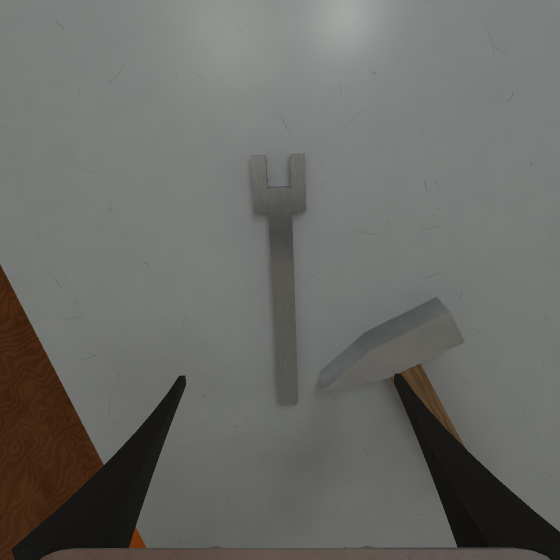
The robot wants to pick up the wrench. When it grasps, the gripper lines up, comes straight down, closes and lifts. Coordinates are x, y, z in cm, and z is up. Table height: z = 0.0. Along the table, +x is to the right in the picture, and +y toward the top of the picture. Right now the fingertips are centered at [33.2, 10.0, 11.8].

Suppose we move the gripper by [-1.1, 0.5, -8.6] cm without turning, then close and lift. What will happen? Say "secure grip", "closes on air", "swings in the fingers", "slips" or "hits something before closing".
closes on air

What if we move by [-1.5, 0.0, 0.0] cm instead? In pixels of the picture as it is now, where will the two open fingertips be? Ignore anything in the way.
[152, 378] and [360, 376]

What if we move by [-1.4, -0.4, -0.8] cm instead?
[161, 377] and [359, 375]
